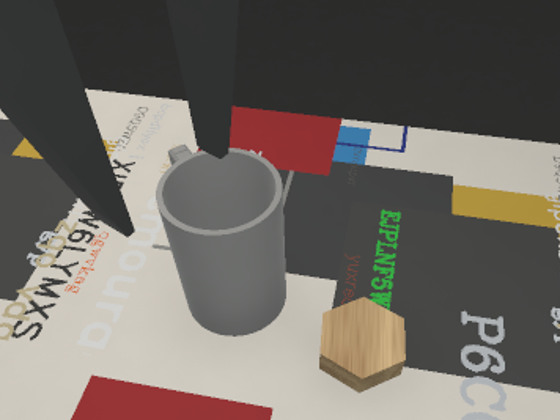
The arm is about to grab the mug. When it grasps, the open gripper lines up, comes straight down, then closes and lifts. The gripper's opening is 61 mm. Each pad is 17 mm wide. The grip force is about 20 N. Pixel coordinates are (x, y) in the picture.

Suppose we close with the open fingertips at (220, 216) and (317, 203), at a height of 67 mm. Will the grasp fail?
No.
